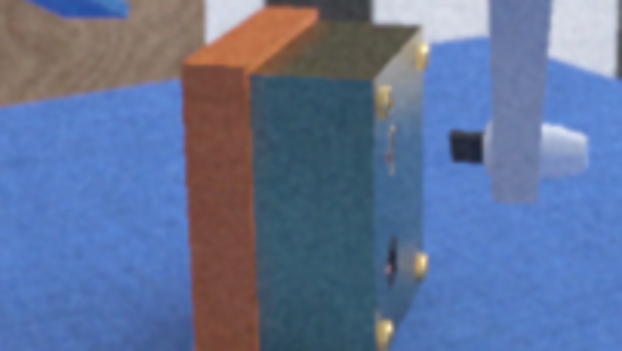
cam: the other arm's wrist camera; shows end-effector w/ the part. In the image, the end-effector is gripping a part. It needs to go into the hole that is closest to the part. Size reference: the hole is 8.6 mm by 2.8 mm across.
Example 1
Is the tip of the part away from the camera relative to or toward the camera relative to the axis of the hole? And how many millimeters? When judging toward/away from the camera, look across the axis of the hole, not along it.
Hard to tell from this view: probably between 1 mm toward and 11 mm away. I'd look again from closer, or from another side.
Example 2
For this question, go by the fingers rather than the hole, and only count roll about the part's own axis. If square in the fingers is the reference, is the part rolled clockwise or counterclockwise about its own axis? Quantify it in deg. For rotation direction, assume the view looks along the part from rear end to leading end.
Unclear from this view: somewhere between 14° clockwise and 20° counterclockwise. A closer look or another angle would help.
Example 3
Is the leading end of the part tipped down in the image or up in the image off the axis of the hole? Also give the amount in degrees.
0°
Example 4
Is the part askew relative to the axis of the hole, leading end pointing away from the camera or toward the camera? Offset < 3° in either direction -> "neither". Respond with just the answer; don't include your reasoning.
neither
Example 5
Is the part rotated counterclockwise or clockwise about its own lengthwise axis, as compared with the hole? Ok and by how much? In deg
Hard to tell from this view: probably between 5° counterclockwise and 39° counterclockwise. I'd look again from closer, or from another side.
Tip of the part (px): (450, 146)
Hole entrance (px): (392, 150)
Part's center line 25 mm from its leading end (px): (580, 154)
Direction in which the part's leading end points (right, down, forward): [-0.98, -0.07, 0.18]
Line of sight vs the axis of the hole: 78°
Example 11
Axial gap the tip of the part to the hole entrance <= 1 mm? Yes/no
No
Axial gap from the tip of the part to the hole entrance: 11 mm
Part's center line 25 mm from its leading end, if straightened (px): (580, 154)
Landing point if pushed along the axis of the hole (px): (396, 142)
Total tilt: 0°
